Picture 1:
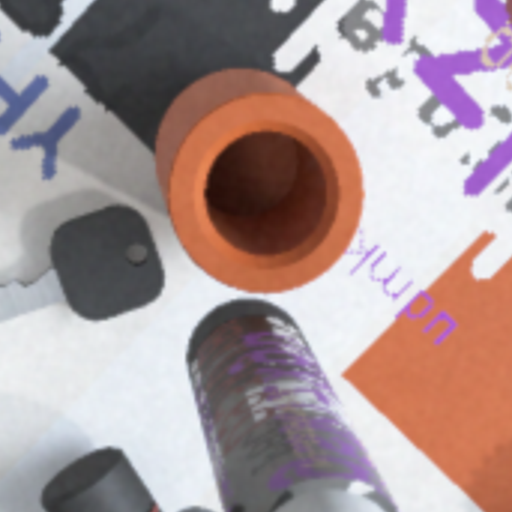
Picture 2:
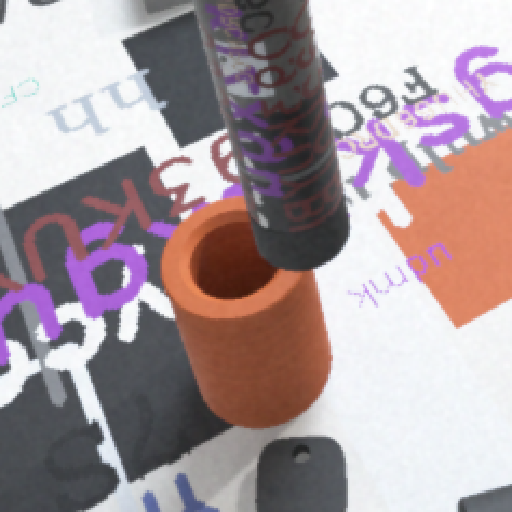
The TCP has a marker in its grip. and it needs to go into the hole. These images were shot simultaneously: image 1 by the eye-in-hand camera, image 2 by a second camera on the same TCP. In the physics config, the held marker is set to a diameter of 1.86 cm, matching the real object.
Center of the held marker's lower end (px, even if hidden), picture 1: (246, 356)
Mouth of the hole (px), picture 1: (267, 196)
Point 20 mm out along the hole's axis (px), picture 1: (282, 218)
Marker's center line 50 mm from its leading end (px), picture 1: (286, 459)
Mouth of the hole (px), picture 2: (233, 254)
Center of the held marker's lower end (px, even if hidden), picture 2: (303, 233)
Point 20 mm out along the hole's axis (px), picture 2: (216, 193)
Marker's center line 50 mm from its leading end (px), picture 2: (261, 46)
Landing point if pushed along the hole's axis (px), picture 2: (317, 296)
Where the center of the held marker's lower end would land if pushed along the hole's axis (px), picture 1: (233, 324)
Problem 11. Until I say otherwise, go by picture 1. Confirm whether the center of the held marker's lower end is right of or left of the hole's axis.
Left
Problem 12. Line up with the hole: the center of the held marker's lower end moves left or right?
Right
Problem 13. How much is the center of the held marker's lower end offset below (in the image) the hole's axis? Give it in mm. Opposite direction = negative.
21
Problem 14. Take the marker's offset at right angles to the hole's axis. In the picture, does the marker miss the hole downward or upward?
It misses downward in the picture.
